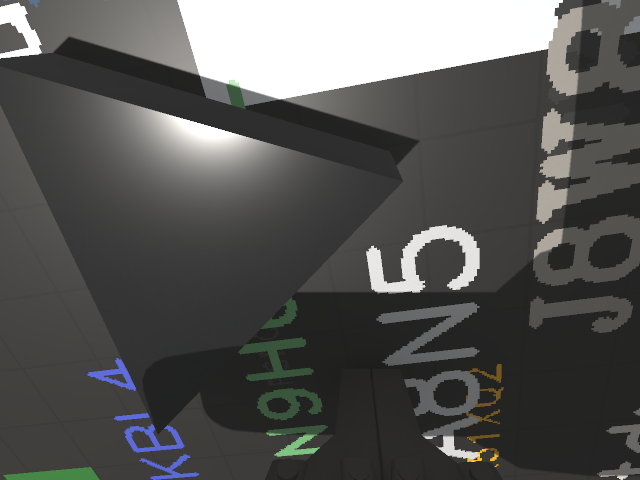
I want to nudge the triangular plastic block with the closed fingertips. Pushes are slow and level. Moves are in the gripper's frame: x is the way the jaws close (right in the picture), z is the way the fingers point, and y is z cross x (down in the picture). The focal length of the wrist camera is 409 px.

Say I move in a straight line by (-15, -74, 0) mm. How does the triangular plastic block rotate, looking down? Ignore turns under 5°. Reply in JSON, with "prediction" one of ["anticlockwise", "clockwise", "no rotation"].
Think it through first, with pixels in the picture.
The push goes from (369, 391) to (312, 135).
In the picture, it goes mostly up.
The center of mass is at (197, 237). Projected to the push's height, it's at (202, 229).
The push's line passes right of the center of mass.
Pushing up, right of the center of mass, turns it counterclockwise.
Answer: {"prediction": "anticlockwise"}

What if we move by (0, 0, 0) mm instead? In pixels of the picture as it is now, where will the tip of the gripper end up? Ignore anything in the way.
(368, 391)

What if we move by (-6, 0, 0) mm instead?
(349, 391)

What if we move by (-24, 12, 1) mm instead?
(290, 414)

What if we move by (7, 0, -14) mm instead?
(400, 435)
